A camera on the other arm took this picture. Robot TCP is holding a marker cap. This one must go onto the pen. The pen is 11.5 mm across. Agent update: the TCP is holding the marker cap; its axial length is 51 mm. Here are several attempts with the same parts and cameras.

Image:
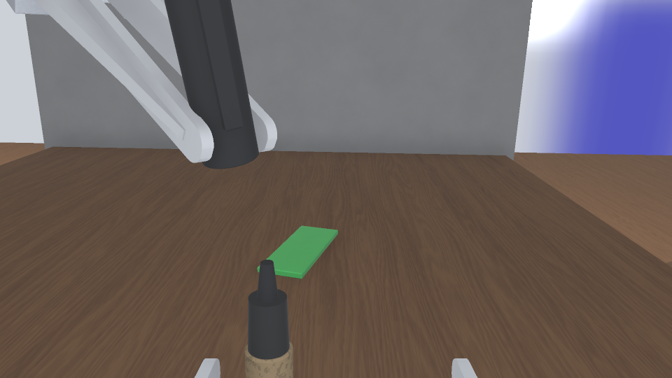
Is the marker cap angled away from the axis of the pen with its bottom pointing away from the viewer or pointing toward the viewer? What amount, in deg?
Away, 6.4°
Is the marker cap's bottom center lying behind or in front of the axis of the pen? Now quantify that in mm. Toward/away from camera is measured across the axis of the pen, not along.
Behind, 12.3 mm
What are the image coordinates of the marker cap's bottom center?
x=231, y=158
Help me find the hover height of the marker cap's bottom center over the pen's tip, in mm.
25.2 mm

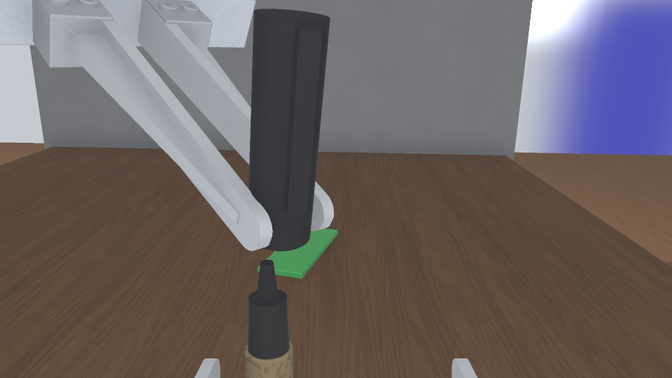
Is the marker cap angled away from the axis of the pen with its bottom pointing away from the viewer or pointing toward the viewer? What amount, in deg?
Away, 9.7°
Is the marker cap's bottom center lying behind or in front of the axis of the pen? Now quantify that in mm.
In front, 7.9 mm
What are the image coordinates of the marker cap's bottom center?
x=279, y=234
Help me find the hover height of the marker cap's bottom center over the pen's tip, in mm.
10.7 mm
